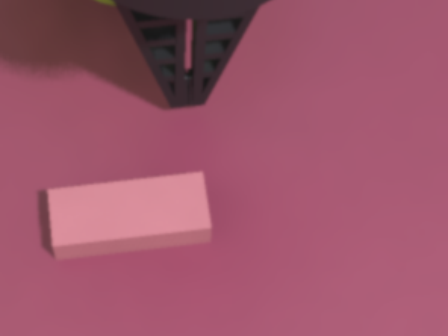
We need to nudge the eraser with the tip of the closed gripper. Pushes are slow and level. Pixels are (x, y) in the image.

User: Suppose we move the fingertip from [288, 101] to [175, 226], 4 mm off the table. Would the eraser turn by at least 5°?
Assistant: Yes.
